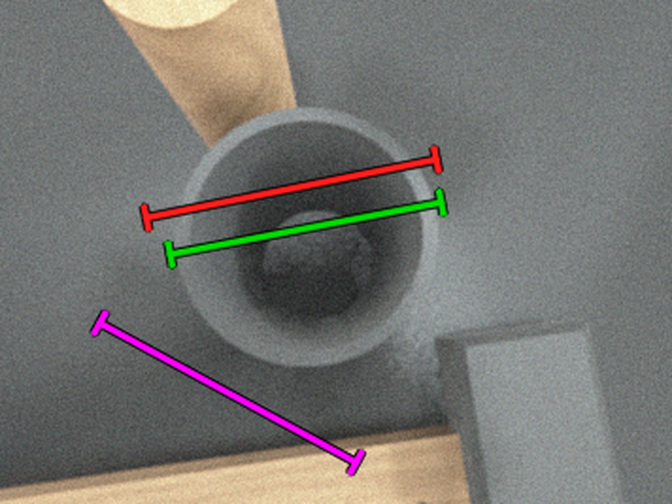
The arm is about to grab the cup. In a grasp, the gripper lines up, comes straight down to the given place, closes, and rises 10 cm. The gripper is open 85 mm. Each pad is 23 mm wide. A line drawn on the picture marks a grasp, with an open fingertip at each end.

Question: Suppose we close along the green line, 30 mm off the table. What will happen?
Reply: It's held firmly, and lifts cleanly.
